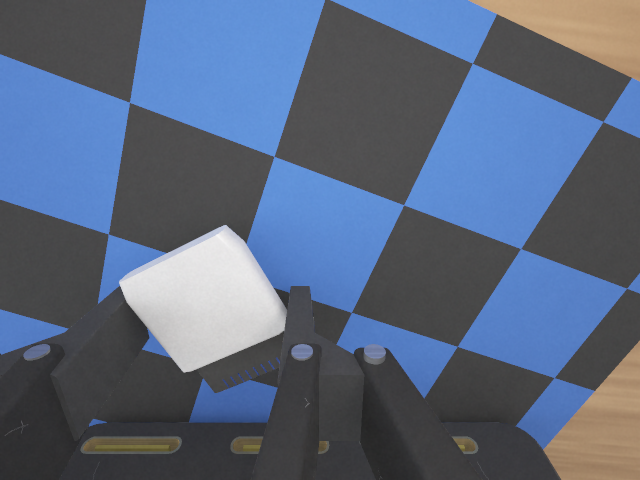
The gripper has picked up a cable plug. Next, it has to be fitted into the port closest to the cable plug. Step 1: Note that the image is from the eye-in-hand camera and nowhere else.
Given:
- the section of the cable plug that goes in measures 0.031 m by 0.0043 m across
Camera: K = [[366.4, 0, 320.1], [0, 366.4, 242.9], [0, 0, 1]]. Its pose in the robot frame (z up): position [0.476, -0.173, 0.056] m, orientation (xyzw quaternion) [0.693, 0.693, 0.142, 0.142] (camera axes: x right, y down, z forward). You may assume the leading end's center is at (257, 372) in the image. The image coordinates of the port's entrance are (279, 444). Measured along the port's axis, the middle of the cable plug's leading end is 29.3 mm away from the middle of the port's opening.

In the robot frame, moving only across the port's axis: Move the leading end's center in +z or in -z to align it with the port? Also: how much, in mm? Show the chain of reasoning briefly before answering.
Move right ≈ 5.5 mm, along [0.00, 0.98, -0.19]
Move away from the camera ≈ -3.0 mm, along [0.00, -0.19, -0.98]
z: 5.5 × -0.19 + -3.0 × -0.98 = 1.9 mm
Answer: 1.9 mm +z
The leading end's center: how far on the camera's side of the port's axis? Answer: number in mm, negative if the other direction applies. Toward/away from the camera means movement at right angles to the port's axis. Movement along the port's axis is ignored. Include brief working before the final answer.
Leading end at (257, 372), port at (279, 444)
Gap along the axis ≈ 29.3 mm
Pushed straight in, it lands at (263, 439)
Its miss has a component of 7.9 px away from the camera
Scale that way ≈ 2.59 px/mm
Offset = 7.9 / 2.59 = 3.1 mm
Answer: -3.1
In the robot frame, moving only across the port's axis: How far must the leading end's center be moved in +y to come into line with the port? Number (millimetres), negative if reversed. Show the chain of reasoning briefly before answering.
Move right ≈ 5.5 mm, along [0.00, 0.98, -0.19]
Move away from the camera ≈ -3.0 mm, along [0.00, -0.19, -0.98]
y: 5.5 × 0.98 + -3.0 × -0.19 = 6.0 mm
Answer: +6.0
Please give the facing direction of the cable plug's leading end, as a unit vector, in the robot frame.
[0.89, 0.45, 0.02]
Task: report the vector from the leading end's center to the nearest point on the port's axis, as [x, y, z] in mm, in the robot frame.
[0.0, 6.0, 2.0]
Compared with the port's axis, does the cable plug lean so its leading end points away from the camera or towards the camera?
Towards
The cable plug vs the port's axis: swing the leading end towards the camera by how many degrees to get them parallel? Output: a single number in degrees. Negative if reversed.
-6
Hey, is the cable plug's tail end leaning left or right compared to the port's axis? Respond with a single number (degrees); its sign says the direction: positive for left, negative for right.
+26
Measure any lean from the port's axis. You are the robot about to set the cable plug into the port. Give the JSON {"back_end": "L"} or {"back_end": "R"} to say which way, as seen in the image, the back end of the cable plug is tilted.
{"back_end": "L"}
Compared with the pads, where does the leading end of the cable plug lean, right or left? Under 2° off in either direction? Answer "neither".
Right
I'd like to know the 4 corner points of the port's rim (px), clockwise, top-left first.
(235, 438), (326, 438), (326, 451), (232, 451)
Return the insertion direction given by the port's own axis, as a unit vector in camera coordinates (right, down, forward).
[0.00, 0.92, 0.39]
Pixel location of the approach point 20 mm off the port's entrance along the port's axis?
(277, 400)
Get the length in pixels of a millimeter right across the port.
3.0
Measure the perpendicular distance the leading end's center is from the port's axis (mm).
6.3
